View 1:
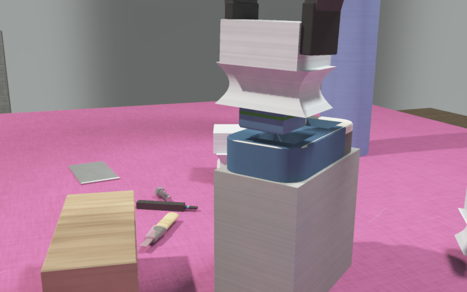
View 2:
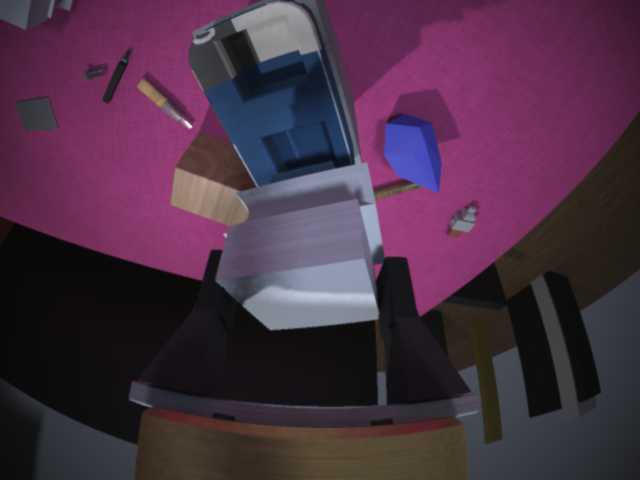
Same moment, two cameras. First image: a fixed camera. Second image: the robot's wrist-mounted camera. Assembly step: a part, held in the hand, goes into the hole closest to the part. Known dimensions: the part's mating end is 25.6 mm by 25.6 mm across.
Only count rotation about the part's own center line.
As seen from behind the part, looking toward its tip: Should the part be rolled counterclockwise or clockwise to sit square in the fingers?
Clockwise

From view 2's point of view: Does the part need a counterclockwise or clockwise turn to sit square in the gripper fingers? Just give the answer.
Clockwise
